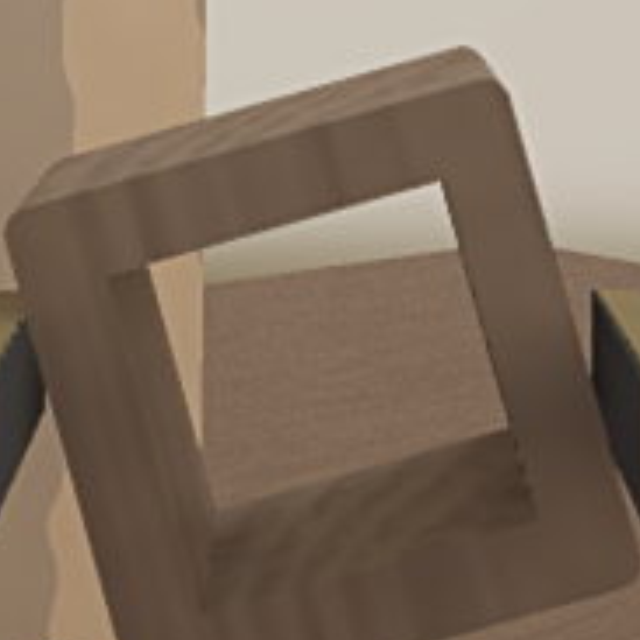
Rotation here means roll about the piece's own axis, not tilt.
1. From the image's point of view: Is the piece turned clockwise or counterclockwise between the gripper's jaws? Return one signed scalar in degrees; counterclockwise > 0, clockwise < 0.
16
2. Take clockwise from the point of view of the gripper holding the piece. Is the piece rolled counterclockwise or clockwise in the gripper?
counterclockwise
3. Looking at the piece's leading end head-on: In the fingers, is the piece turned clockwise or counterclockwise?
clockwise
